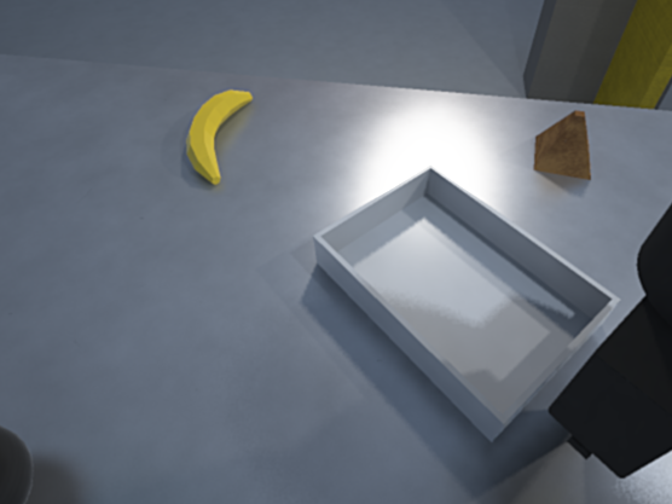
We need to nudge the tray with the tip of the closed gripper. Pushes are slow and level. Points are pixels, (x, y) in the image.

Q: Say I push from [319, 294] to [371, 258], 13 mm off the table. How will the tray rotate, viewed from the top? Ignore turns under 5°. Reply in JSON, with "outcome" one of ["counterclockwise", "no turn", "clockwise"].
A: {"outcome": "clockwise"}
